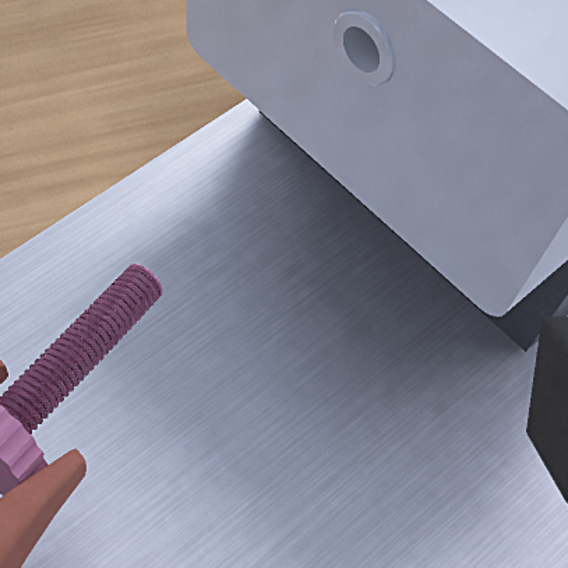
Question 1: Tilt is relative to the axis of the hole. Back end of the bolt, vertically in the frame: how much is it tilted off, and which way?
9°, down

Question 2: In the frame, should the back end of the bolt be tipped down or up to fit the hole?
up

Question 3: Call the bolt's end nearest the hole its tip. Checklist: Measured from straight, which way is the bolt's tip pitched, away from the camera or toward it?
The tip is pitched 12° away from the camera.

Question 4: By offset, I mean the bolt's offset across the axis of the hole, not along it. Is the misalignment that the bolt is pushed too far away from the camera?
Yes

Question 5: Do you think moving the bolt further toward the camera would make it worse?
No

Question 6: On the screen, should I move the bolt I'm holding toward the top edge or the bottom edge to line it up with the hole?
top
